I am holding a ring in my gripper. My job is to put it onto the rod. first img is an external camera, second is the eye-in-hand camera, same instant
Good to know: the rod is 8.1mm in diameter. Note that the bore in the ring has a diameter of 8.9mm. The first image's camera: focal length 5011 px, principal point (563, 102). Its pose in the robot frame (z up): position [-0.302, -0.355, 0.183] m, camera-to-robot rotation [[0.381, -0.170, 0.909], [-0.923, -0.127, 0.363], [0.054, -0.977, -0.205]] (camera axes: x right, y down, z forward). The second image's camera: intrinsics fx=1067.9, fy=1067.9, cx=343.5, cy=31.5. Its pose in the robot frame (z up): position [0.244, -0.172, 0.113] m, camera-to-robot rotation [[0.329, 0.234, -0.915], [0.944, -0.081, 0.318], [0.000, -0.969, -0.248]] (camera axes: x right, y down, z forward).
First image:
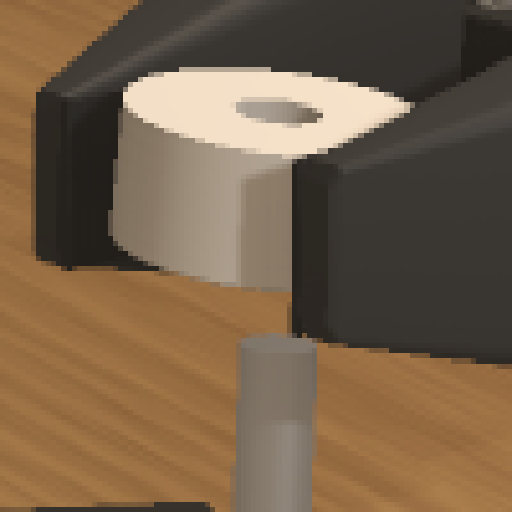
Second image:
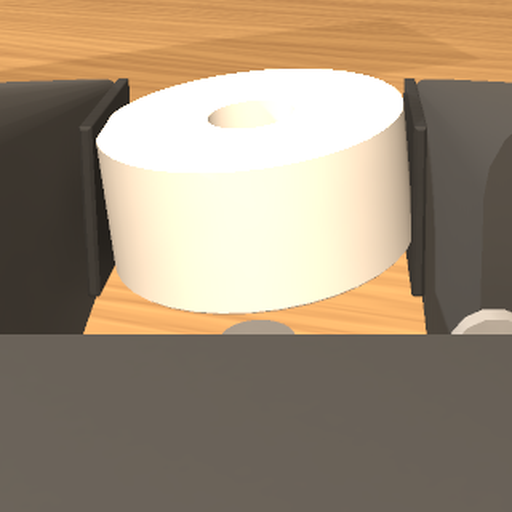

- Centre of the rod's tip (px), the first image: (278, 344)
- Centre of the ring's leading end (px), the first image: (263, 244)
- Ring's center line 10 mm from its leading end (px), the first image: (273, 150)
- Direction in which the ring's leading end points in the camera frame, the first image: [-0.12, 0.96, 0.26]
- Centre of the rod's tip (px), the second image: (257, 339)
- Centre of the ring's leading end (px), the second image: (265, 240)
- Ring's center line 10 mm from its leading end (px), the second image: (255, 151)
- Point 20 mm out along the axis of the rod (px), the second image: (253, 161)
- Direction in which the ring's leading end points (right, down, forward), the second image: [0.09, 0.96, 0.25]
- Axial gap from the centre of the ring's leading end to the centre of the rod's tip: 10.5 mm
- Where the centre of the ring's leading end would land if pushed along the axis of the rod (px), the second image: (267, 329)
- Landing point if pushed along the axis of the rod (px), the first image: (259, 345)

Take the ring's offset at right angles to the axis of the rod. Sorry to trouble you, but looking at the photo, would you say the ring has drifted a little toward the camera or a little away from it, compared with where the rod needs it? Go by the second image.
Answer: away

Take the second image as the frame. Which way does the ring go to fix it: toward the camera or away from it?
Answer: Toward the camera, 1.9 mm.

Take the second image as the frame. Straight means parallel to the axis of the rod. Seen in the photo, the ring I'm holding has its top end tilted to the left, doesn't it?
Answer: Yes

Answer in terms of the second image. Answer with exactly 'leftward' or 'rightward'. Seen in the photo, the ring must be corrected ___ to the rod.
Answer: leftward
